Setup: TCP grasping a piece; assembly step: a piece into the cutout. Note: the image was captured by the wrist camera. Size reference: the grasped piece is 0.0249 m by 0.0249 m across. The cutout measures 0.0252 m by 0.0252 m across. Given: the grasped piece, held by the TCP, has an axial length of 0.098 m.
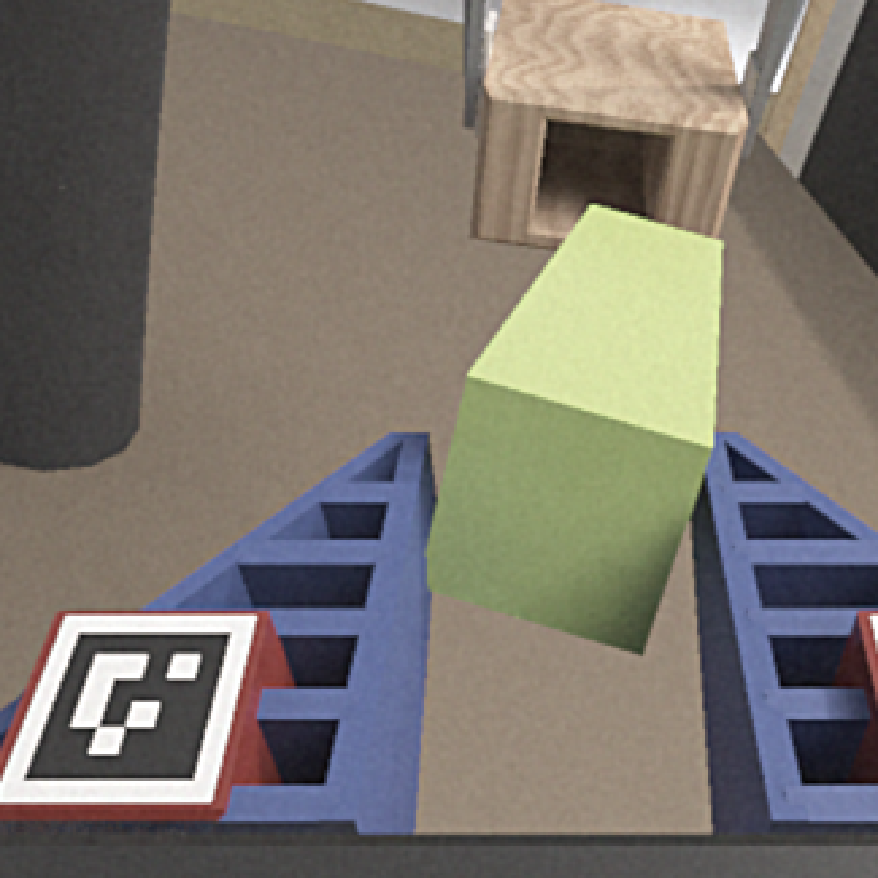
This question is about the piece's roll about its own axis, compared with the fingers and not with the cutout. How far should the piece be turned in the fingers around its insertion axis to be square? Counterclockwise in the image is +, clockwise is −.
14°
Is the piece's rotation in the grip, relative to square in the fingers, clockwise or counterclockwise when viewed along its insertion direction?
Clockwise
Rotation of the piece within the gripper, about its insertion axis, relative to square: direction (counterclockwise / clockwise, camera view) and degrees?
clockwise, 14°
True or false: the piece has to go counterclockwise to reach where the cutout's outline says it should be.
True.
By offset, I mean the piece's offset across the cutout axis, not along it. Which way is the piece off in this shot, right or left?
It's off to the right.
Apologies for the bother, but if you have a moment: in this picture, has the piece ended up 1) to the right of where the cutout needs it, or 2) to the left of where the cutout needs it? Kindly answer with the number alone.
1
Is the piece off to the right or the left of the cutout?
It's off to the right.
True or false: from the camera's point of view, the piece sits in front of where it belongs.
False
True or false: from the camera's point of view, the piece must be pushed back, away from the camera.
False
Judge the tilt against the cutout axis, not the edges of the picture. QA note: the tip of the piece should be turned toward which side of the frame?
Left
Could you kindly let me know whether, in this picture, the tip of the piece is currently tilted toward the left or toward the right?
The tip is tilted toward the right.
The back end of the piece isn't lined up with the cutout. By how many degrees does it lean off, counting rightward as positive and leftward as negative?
-6°
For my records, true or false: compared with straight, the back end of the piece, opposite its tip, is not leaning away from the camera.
True
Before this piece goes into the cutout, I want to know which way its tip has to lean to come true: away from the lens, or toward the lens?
Toward the lens
